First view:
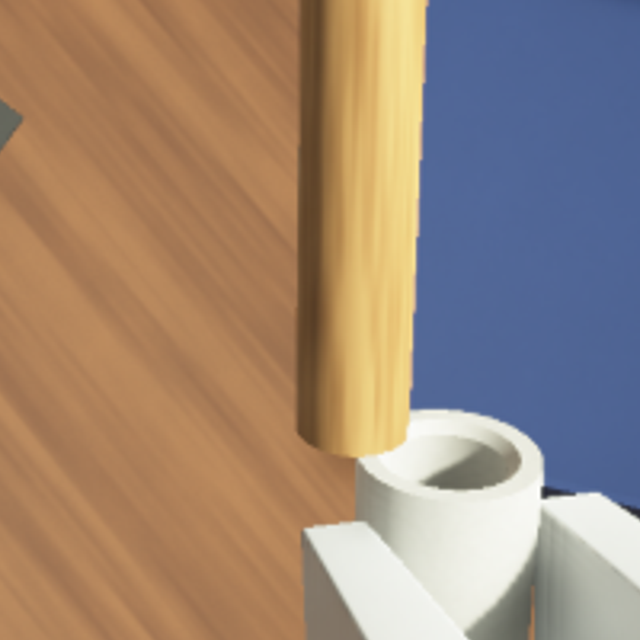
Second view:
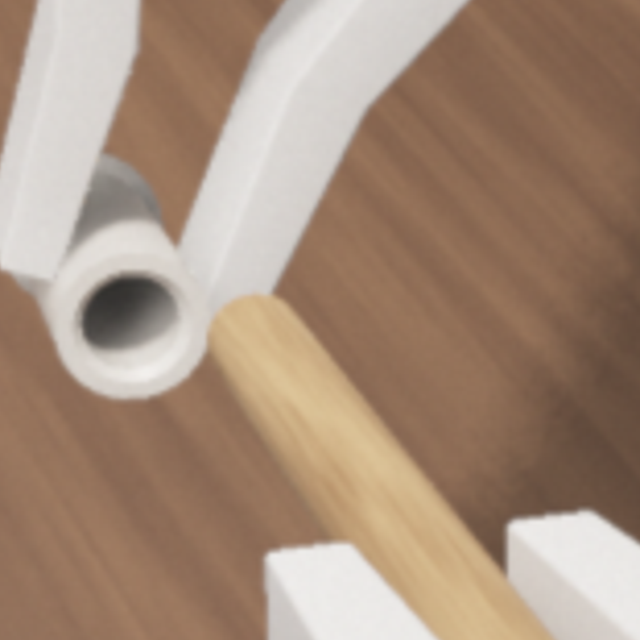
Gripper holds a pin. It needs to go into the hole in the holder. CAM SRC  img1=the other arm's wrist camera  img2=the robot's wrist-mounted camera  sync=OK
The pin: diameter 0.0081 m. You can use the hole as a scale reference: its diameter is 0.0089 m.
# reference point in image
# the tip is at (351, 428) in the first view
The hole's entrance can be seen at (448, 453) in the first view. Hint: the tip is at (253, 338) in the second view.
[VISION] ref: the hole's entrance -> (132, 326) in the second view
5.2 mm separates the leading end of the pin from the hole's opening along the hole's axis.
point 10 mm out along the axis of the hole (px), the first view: (454, 340)
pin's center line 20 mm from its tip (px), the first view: (357, 183)
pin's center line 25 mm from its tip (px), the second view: (332, 449)
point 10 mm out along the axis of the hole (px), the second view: (153, 364)
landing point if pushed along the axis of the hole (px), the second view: (239, 318)
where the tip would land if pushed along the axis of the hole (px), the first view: (350, 487)

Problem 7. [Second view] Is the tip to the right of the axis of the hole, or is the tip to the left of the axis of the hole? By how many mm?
right, 9.4 mm

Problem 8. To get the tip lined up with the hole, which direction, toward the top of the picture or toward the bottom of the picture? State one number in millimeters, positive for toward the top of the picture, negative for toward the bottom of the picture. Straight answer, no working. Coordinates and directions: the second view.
-0.9

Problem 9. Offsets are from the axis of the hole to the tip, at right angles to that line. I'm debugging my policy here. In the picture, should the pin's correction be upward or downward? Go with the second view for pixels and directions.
Downward

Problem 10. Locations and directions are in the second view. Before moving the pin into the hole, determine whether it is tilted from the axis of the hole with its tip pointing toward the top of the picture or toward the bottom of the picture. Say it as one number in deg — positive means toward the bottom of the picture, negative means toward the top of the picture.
0

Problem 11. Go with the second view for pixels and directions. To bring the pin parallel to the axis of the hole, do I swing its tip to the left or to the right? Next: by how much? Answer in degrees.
0 degrees
